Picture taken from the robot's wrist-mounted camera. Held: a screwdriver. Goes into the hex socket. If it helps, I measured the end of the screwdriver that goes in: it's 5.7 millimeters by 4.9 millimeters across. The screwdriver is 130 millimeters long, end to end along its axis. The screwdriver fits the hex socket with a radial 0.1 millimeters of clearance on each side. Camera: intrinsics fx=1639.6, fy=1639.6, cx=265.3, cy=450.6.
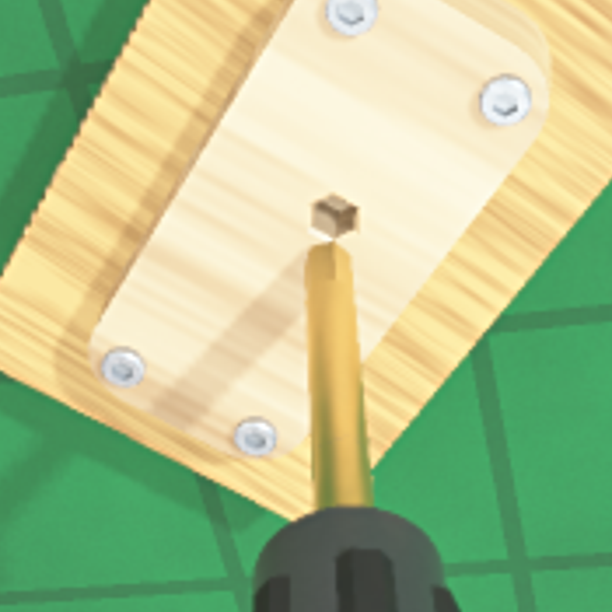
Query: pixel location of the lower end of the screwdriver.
[327, 260]
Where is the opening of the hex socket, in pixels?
[332, 219]
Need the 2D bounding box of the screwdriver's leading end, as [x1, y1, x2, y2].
[304, 239, 350, 280]
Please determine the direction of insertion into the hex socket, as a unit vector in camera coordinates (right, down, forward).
[0.15, -0.63, 0.76]
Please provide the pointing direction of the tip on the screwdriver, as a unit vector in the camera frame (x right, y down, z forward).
[0.00, -0.57, 0.82]
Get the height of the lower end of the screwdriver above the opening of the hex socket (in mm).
0.6 mm
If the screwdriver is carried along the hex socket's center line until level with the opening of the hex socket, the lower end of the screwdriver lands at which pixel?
[328, 257]
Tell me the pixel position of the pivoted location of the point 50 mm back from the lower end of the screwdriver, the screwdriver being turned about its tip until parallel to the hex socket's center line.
[262, 549]
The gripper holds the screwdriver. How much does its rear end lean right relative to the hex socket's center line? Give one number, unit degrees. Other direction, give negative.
8
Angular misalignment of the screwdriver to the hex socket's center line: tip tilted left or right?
left
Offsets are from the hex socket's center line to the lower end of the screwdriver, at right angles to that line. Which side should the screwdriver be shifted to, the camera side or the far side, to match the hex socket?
The camera side, 5.2 mm.
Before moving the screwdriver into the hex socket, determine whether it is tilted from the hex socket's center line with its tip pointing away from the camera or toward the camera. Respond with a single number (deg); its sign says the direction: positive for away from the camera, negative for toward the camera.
7
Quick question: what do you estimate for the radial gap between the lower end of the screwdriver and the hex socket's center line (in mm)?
5.2 mm
